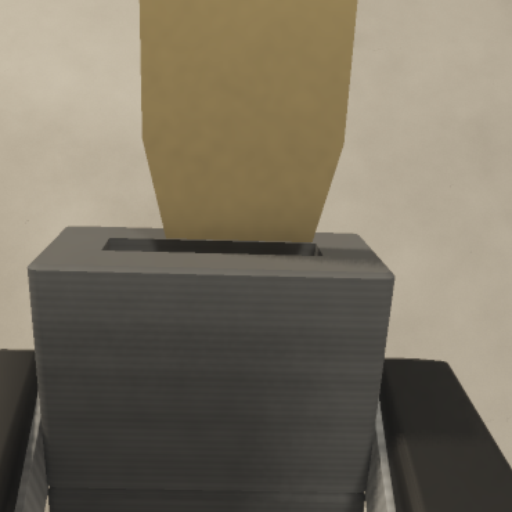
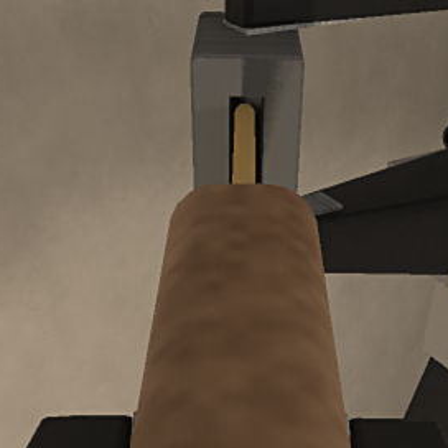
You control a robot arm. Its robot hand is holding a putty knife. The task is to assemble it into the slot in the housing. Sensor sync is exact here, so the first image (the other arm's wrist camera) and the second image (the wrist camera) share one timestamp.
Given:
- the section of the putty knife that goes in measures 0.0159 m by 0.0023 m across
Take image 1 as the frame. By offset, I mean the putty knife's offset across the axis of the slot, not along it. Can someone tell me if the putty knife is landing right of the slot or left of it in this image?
It's landing right of it.

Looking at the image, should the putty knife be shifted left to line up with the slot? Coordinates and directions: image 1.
Yes

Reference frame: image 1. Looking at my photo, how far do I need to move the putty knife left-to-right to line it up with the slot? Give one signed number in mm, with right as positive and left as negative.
-2.2 mm
